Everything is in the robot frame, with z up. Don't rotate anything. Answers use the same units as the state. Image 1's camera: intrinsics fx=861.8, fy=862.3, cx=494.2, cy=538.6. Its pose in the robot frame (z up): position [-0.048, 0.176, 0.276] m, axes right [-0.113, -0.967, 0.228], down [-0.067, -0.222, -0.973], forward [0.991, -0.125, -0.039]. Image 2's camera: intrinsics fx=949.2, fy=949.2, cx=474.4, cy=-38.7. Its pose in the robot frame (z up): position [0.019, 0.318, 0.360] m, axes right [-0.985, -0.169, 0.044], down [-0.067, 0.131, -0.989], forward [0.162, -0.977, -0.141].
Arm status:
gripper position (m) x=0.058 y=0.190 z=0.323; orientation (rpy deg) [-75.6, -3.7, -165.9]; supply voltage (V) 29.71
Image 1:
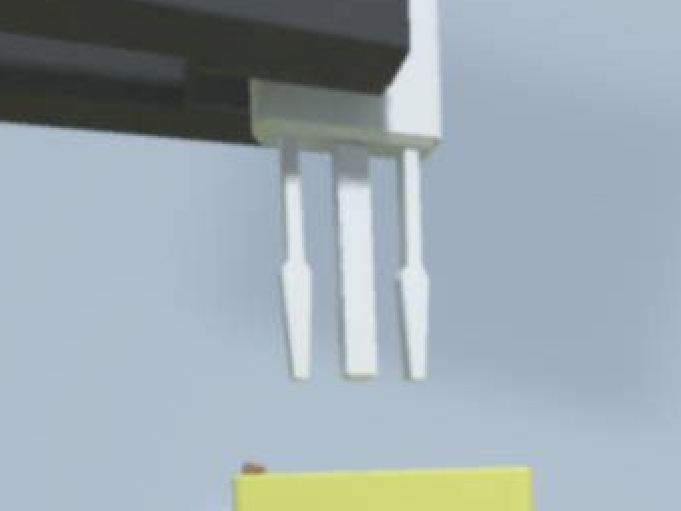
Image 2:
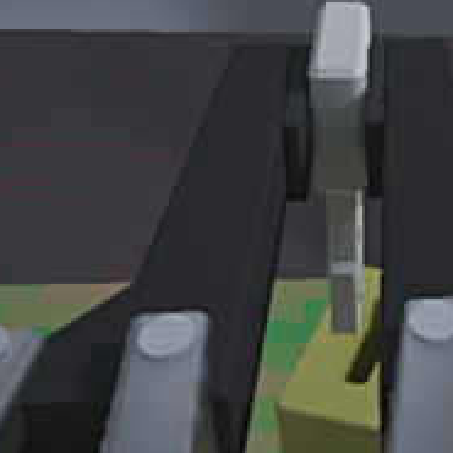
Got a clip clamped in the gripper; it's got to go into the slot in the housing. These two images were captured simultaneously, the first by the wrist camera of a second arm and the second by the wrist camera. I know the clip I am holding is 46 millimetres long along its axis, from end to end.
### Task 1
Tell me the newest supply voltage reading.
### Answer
29.71 V
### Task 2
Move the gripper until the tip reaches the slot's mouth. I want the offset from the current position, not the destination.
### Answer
x=-0.002 y=-0.006 z=-0.010
